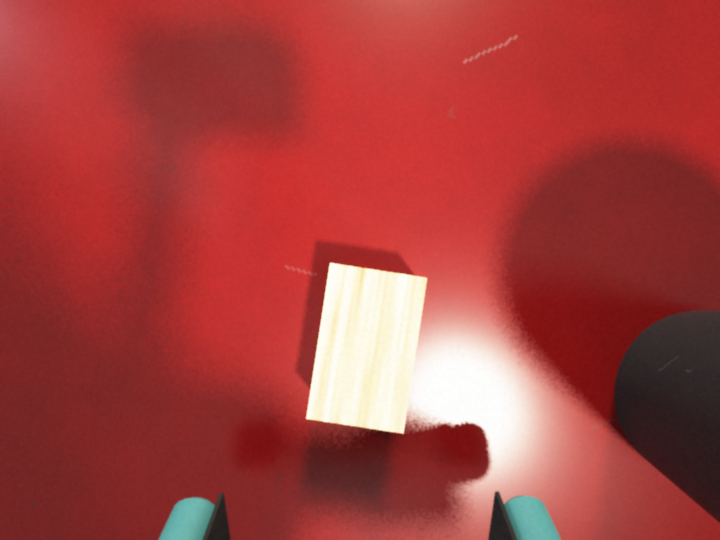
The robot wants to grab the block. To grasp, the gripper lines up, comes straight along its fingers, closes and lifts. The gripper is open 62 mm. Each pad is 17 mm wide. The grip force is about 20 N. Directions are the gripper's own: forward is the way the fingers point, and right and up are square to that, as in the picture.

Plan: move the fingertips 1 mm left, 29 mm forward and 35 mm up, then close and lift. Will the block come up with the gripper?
Yes

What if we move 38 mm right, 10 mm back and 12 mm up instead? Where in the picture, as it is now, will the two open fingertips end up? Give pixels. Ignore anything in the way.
(396, 518) and (698, 517)
